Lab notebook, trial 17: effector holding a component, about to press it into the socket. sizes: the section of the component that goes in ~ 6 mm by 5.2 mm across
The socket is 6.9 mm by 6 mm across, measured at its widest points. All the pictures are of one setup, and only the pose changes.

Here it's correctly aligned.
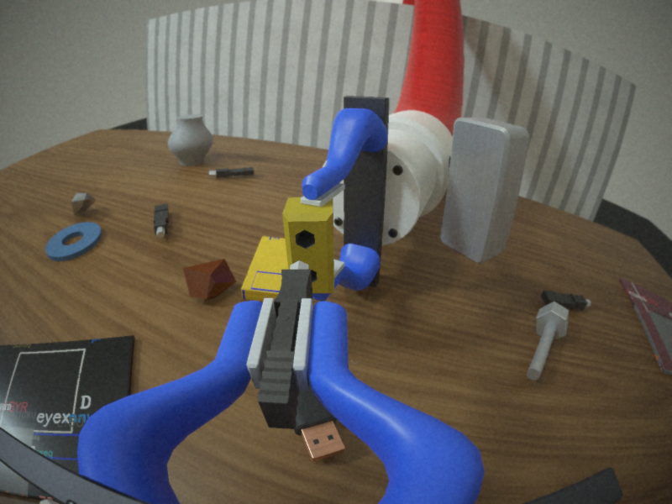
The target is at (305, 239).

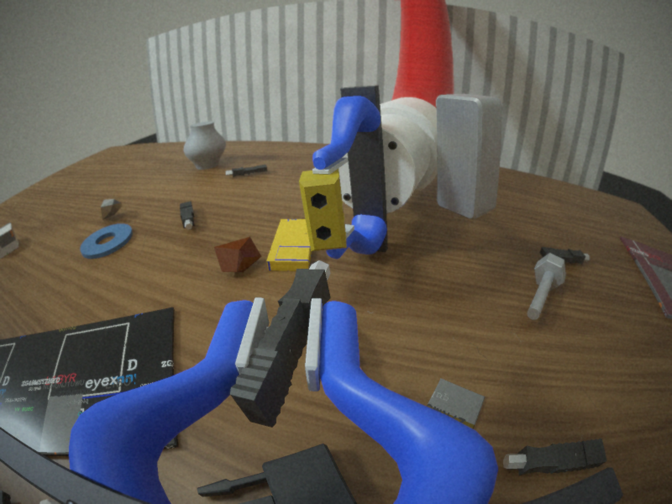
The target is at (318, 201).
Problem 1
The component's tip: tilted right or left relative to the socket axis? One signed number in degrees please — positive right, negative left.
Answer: 14
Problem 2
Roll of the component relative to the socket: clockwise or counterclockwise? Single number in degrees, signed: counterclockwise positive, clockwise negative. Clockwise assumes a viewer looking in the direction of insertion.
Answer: 3
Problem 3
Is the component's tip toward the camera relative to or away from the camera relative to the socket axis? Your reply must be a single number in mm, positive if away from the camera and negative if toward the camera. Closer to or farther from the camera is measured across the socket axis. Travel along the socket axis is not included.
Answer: 1
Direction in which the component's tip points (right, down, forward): [0.24, -0.53, 0.81]

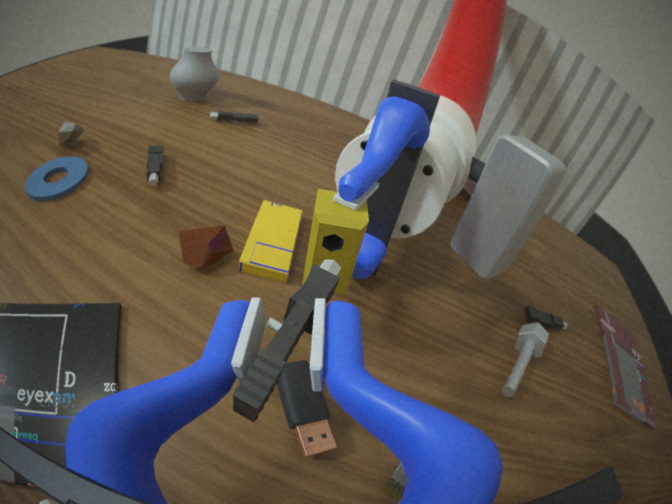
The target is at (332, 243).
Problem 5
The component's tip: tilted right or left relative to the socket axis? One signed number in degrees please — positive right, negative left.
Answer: 19
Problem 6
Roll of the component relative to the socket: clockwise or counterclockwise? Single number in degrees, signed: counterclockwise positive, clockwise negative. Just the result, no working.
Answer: -6
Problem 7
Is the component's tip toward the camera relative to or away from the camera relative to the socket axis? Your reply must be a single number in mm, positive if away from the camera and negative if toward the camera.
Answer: 0
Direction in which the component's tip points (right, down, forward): [0.35, -0.56, 0.75]

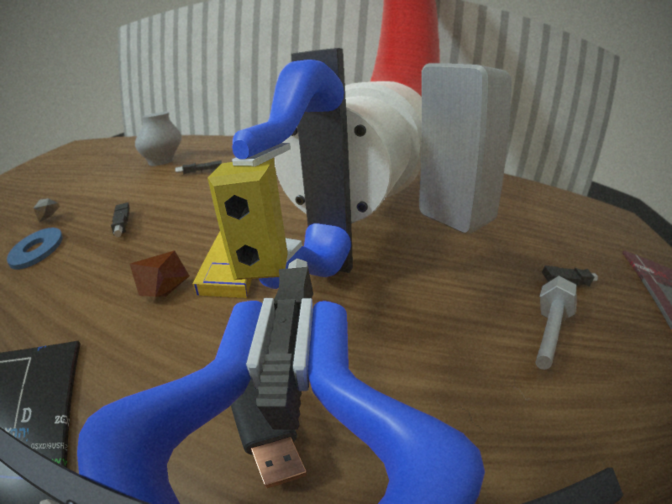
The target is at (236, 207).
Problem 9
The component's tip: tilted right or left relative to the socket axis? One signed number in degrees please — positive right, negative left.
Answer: 2
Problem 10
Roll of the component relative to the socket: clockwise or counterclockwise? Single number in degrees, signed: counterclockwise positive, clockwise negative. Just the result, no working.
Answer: 3
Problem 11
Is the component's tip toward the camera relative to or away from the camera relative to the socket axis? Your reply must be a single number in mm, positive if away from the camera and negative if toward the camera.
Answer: 12
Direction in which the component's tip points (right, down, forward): [0.00, -0.56, 0.83]

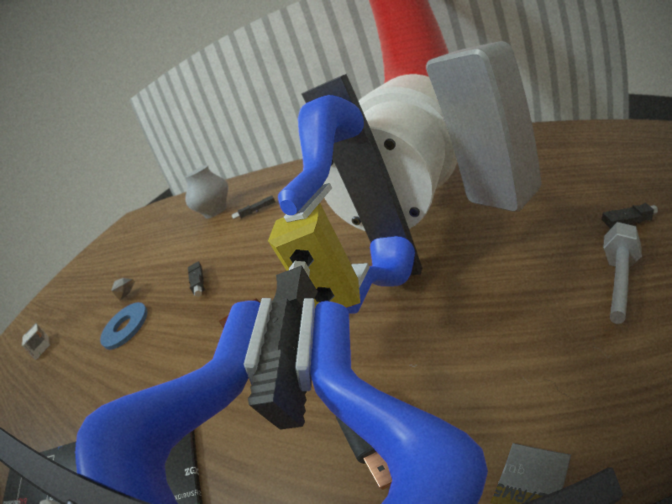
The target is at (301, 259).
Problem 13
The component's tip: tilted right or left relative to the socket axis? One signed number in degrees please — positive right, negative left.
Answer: 0
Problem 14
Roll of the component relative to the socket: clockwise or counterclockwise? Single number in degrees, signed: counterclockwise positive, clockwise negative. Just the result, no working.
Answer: 0
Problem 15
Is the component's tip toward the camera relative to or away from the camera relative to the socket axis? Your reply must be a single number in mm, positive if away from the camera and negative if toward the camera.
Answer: 0
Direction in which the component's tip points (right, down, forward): [0.00, -0.53, 0.85]

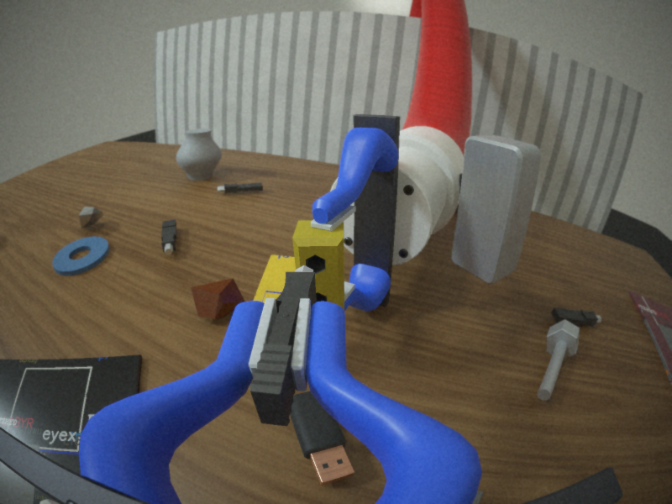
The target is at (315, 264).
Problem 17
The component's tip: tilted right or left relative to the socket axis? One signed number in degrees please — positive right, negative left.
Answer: 2
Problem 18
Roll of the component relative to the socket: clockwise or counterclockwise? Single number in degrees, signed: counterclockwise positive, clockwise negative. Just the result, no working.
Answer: -1
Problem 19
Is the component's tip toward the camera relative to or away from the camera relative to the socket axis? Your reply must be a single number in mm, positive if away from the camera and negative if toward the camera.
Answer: -4
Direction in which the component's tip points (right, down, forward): [0.05, -0.45, 0.89]

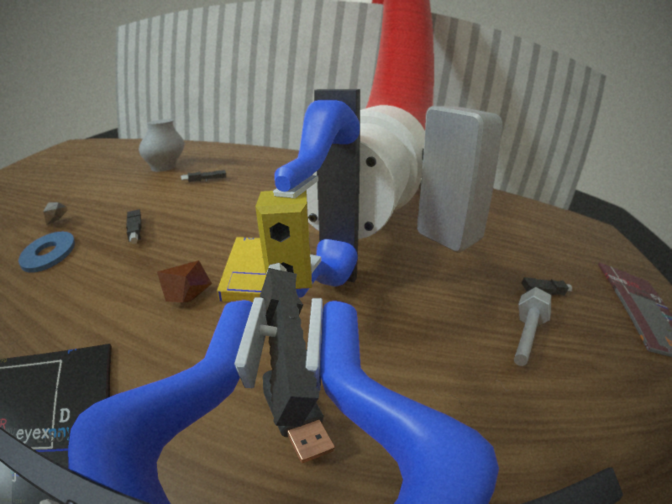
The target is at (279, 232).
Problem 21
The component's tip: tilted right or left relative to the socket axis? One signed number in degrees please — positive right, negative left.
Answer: -7
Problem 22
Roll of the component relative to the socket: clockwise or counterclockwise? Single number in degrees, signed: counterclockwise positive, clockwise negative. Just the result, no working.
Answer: -23
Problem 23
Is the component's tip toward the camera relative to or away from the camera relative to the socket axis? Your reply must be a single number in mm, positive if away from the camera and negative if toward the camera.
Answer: 5
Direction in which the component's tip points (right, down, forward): [-0.22, -0.50, 0.84]

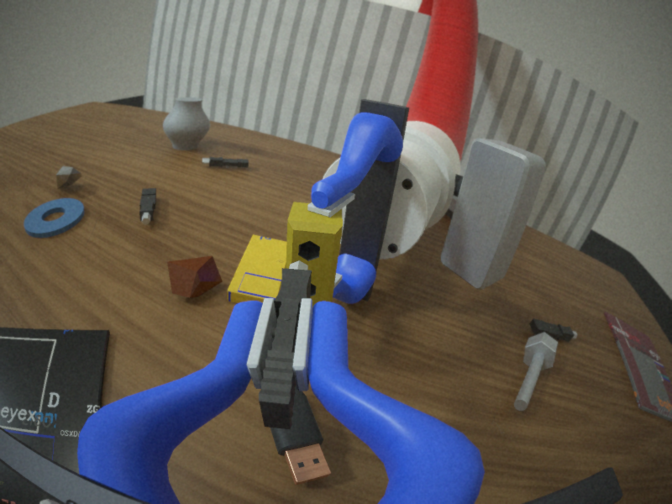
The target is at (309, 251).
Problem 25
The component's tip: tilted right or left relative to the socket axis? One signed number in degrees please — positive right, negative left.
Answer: 0
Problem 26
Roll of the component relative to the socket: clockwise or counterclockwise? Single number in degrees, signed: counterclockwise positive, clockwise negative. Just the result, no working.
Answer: 2
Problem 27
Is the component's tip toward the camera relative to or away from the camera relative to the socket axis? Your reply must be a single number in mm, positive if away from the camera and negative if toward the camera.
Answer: 2
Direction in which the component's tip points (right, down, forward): [0.00, -0.53, 0.85]
